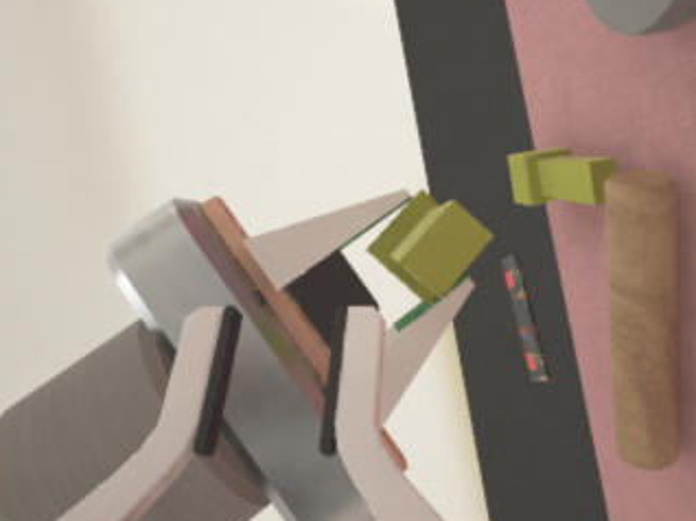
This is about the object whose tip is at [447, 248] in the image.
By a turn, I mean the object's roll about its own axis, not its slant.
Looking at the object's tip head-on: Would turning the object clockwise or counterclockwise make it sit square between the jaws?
Clockwise
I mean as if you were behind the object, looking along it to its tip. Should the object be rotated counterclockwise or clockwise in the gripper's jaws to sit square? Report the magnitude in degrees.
12.4° counterclockwise
